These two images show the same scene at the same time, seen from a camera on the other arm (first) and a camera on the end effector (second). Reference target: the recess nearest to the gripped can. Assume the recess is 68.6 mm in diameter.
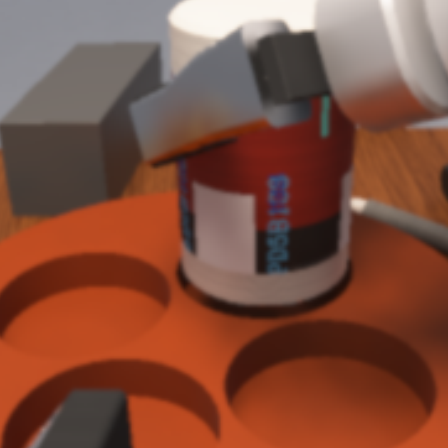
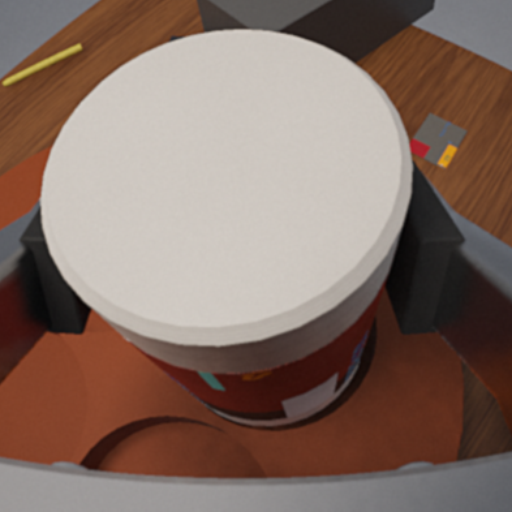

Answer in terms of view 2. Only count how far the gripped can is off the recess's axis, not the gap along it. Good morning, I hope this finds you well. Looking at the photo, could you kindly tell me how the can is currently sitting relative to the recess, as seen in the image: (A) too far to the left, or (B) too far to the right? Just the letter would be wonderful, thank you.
A

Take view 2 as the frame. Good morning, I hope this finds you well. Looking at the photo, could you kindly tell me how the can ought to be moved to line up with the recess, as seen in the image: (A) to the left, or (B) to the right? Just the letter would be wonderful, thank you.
B

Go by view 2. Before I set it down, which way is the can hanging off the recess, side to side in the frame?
Left

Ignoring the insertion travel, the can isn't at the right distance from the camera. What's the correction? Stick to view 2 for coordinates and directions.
Move it farther from the camera.

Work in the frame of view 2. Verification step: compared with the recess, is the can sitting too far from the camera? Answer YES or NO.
NO
